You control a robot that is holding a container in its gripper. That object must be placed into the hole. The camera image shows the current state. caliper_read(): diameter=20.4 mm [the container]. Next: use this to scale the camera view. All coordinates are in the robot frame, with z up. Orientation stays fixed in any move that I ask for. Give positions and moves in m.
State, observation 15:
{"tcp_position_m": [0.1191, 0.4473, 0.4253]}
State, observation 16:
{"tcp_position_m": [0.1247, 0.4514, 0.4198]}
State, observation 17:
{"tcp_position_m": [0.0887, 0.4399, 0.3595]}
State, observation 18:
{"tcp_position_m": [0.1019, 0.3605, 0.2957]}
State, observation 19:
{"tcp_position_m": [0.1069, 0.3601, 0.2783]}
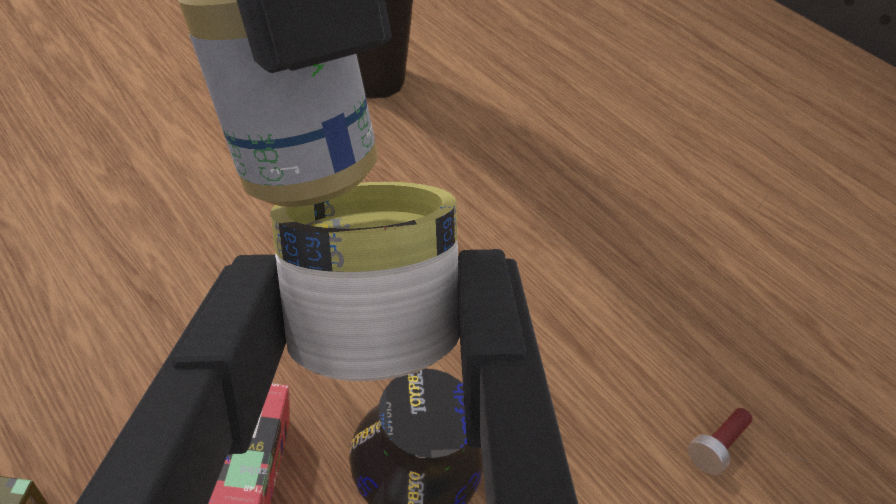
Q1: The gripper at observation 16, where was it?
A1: [0.1247, 0.4514, 0.4198]
